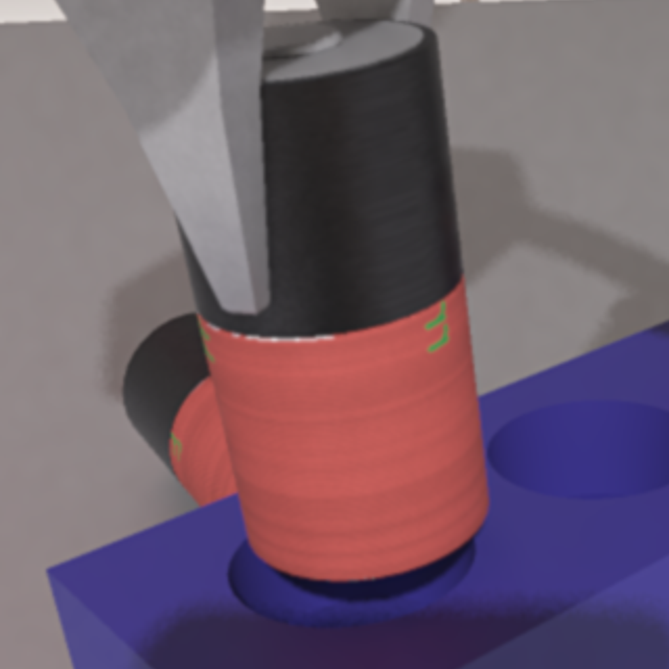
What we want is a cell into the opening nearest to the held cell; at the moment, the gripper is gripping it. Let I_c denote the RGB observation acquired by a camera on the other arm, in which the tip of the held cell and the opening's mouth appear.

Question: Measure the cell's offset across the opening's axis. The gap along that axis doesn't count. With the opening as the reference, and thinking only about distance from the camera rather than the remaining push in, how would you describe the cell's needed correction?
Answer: Closer to the camera
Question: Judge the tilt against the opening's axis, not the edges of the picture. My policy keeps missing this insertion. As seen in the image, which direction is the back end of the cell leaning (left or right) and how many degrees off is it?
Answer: Left, 2 degrees
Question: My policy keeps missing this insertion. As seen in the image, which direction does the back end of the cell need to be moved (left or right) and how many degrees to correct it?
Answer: Right, 2 degrees
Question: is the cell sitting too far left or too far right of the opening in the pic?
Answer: too far right
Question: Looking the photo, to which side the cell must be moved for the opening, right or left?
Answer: Left
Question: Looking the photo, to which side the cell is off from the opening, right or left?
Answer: Right
